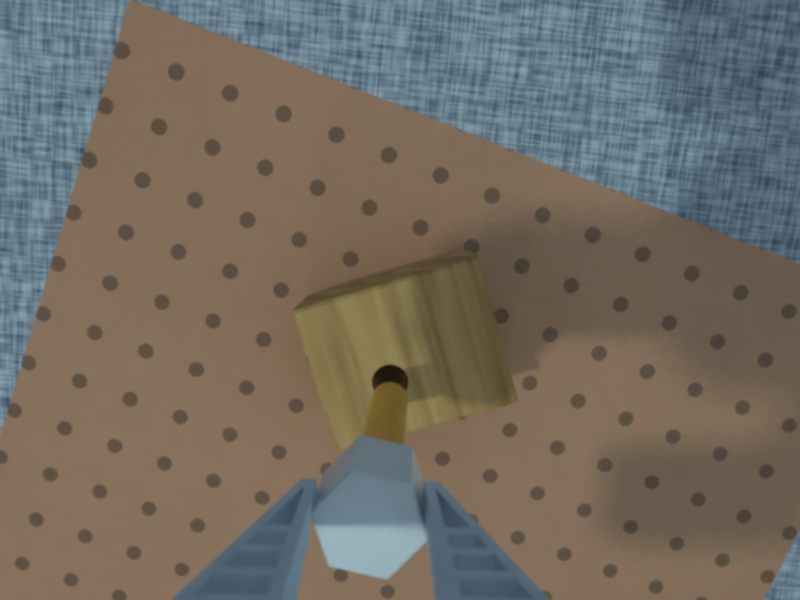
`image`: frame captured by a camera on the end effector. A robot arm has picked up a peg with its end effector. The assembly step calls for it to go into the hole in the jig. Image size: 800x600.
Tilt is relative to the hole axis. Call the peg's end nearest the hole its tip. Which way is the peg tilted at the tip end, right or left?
Right
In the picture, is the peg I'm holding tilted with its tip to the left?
No
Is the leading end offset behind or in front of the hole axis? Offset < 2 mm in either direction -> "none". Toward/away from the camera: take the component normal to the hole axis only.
behind
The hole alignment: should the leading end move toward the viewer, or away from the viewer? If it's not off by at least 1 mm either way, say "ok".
toward
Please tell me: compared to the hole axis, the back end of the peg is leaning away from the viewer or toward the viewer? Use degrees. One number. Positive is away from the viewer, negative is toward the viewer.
0.2
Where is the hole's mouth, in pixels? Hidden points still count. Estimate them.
(390, 382)
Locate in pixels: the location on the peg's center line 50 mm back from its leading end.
(380, 457)
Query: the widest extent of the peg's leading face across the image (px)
36 px
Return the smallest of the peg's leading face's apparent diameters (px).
34 px
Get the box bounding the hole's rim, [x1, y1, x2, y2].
[372, 364, 408, 399]
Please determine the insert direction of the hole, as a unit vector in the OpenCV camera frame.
[0.00, -0.15, 0.99]
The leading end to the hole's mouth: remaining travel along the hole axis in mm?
11 mm
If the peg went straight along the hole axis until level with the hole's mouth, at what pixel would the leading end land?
(390, 389)
